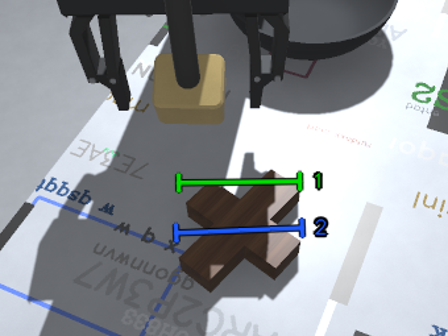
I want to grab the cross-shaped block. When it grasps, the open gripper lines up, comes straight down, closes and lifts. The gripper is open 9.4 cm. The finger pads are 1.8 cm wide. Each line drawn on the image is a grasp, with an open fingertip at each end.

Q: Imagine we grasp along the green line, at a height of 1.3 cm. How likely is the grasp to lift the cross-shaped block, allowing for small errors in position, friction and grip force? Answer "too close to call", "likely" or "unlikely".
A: unlikely
